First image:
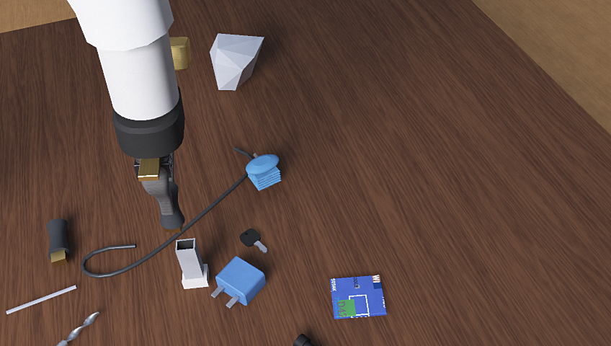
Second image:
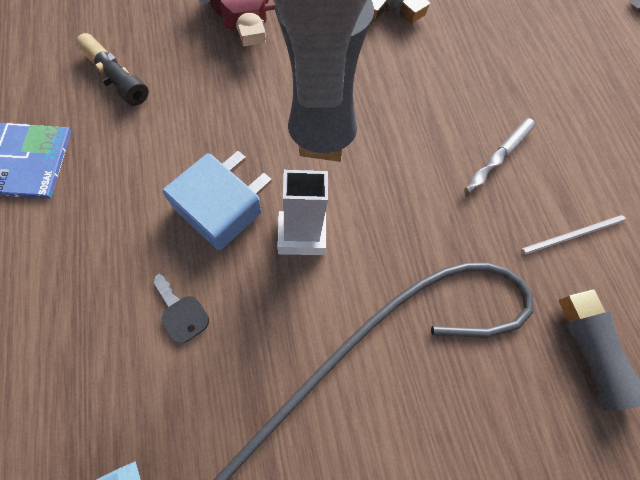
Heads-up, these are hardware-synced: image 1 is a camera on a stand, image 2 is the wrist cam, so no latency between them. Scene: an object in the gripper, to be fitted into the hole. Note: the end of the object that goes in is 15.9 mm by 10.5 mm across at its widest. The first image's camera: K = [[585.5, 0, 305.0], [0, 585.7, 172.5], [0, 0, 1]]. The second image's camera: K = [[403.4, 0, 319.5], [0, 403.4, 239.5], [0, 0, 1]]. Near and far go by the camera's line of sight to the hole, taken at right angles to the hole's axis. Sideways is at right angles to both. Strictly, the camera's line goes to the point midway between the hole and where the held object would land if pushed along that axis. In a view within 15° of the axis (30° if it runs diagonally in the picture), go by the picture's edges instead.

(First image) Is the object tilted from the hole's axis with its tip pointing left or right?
left

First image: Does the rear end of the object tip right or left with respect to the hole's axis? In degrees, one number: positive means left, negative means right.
-3

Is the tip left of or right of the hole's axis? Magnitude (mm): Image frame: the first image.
5.2 mm left

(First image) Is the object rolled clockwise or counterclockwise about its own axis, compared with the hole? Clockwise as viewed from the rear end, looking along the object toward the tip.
clockwise

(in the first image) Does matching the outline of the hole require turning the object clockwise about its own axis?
no

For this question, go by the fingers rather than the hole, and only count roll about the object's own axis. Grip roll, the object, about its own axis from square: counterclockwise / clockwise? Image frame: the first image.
clockwise
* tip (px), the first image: [174, 228]
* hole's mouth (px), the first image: [185, 244]
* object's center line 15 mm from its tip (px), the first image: [172, 219]
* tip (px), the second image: [322, 148]
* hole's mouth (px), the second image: [305, 184]
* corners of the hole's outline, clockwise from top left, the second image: [287, 173], [324, 174], [324, 196], [286, 195]
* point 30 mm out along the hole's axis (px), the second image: [308, 146]
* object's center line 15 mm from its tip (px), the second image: [322, 123]
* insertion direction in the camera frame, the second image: [-0.07, 0.36, 0.93]
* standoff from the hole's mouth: 28.9 mm
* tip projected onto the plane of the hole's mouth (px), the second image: [317, 184]
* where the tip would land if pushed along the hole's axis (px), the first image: [180, 245]
